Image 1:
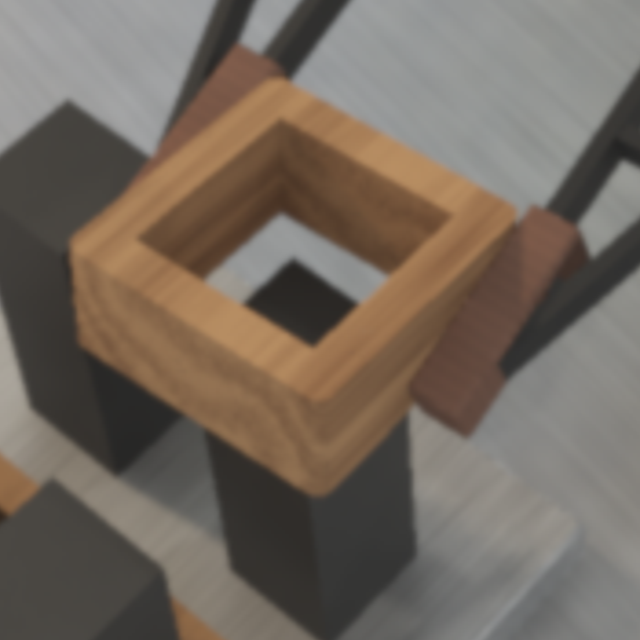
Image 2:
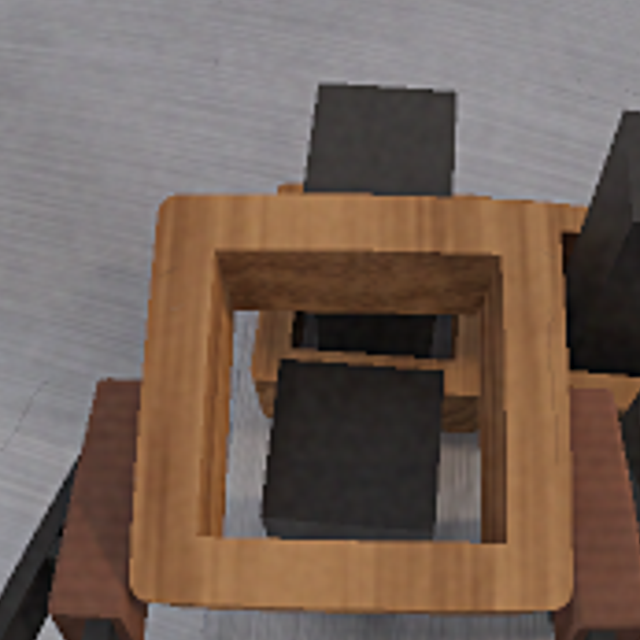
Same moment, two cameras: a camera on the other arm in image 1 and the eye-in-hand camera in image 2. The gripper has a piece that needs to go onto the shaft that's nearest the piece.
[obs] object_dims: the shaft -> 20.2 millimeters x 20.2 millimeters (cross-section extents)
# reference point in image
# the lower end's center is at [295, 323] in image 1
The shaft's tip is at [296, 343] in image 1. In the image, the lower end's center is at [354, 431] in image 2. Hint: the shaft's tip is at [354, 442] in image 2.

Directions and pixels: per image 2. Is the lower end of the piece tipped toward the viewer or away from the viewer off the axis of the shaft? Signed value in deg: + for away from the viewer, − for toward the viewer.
7.9
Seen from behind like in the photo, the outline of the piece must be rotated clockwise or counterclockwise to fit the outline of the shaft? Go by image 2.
clockwise
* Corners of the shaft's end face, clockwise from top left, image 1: [189, 351], [292, 256], [404, 334], [301, 435]
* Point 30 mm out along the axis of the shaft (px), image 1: [279, 203]
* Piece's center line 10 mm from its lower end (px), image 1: [295, 271]
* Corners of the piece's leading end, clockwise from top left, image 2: [187, 262], [527, 269], [534, 615], [166, 607]
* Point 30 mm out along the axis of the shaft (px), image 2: [351, 326]
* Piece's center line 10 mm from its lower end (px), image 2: [354, 410]
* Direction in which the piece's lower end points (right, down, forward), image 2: [0.00, 0.21, 0.98]
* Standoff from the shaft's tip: 4 mm
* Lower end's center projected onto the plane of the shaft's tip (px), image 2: [354, 443]
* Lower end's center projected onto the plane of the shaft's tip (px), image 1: [297, 341]
